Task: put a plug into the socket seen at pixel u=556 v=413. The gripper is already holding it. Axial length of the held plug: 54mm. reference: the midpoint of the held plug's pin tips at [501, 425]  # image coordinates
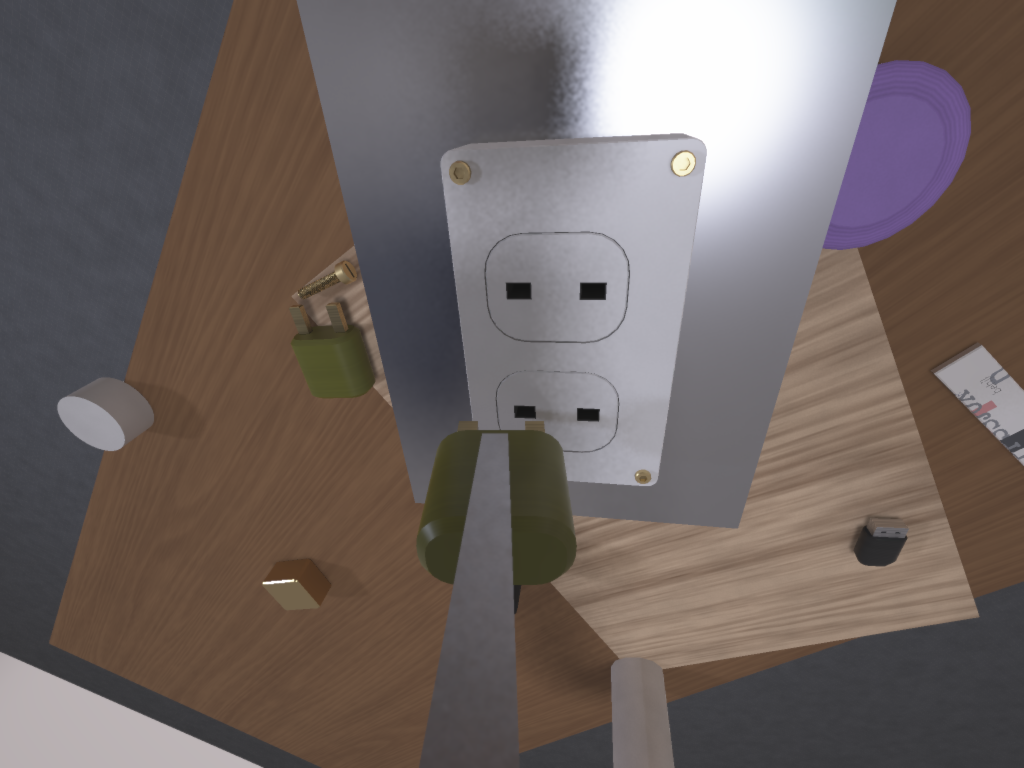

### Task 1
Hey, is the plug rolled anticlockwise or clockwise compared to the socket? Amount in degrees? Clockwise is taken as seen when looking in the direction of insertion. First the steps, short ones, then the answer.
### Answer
Across its tip, its midline runs from [459, 425] to [543, 425]
Matched to the socket, that would run from [459, 427] to [543, 423]
So it's rolled about 3° clockwise
So: 3° clockwise
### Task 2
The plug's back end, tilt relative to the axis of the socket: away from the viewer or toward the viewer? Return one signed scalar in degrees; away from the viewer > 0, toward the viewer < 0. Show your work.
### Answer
If it were straight, the plug would be seen about 38° from end-on
It's seen about 36° from end-on
Its back end leans 38 - 36 = 2° toward the viewer, so its tip points away from the viewer
So: -2
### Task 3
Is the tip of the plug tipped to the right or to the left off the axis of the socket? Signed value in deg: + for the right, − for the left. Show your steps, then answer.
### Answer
Tip at [501, 425]
10 mm back along its center line: [500, 443]
If it were straight, that would be at [496, 444]
The difference has a component of 4.7 px to the right
At about 3.14 px/mm, that's 4.7 / 3.14 = 1.5 mm
Its back end leans asin(1.5 / 10) = 9° that way, so its tip points to the left
So: -9
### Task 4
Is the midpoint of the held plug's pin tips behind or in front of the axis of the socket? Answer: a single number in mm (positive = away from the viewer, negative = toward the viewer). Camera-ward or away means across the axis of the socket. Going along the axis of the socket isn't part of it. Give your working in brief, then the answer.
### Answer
Tip at [501, 425], socket at [556, 413]
Gap along the axis ≈ 9.3 mm
Pushed straight in, it lands at [506, 409]
Its miss has a component of 6.7 px away from the viewer
Scale that way ≈ 2.32 px/mm
Offset = 6.7 / 2.32 = 2.9 mm
So: 2.9
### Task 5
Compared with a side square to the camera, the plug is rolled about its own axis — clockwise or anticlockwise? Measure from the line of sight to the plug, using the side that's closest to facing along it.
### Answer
Anticlockwise
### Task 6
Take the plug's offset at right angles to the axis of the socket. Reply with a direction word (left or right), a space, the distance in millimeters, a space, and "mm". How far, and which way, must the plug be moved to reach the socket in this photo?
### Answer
right 17.4 mm
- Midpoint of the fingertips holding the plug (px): [496, 478]
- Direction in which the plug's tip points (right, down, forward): [0.00, -0.51, 0.86]
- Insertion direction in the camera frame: [0.15, -0.53, 0.84]
